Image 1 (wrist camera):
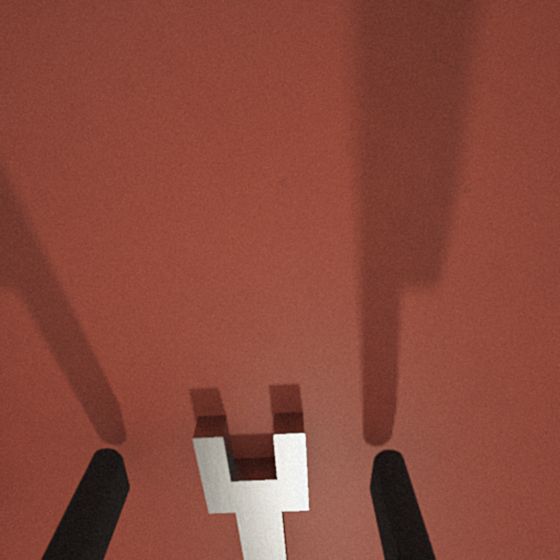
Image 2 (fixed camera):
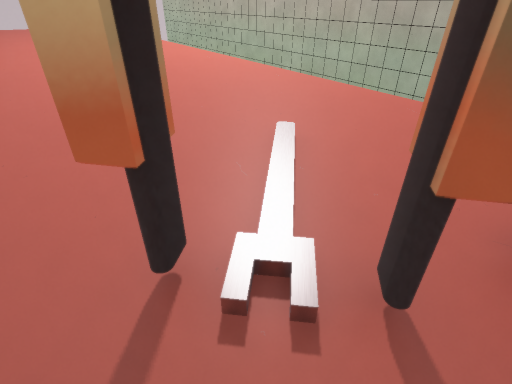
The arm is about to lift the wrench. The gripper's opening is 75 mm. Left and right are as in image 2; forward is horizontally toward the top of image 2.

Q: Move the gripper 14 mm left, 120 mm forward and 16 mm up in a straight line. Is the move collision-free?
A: Yes
